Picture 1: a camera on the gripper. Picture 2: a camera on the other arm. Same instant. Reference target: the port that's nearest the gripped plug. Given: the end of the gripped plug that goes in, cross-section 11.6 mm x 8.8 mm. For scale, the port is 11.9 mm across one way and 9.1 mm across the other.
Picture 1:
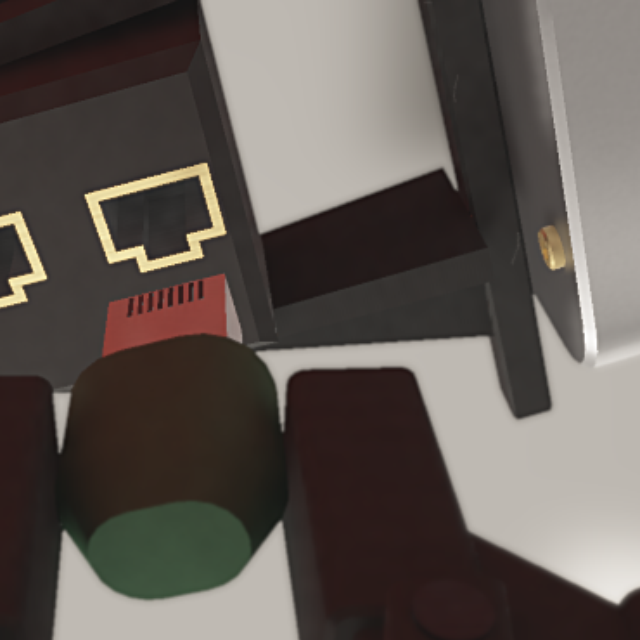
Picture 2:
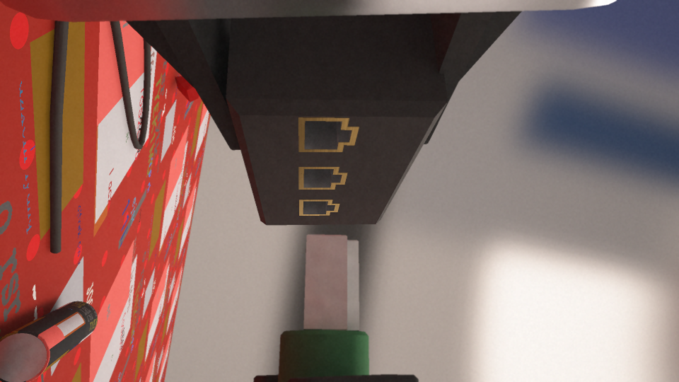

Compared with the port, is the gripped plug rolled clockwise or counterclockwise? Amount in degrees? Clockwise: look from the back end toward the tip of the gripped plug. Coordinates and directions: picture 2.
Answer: Counterclockwise, 1°
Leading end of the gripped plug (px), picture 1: (175, 315)
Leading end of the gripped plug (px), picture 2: (325, 242)
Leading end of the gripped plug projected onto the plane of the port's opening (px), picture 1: (173, 210)
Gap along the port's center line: 22.0 mm
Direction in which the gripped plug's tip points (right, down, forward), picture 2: [0.01, -0.94, 0.34]
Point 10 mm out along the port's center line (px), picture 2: (323, 183)
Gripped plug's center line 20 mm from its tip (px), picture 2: (323, 365)

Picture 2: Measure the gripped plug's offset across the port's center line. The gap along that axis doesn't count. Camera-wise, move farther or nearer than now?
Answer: Farther
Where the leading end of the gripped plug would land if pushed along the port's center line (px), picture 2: (323, 131)
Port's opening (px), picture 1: (156, 214)
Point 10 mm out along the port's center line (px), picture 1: (156, 258)
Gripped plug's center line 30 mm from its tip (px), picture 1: (169, 520)

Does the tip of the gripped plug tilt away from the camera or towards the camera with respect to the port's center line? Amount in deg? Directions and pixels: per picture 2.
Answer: Towards, 1°

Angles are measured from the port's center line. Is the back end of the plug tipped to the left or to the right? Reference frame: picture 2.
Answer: left
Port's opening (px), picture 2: (322, 136)
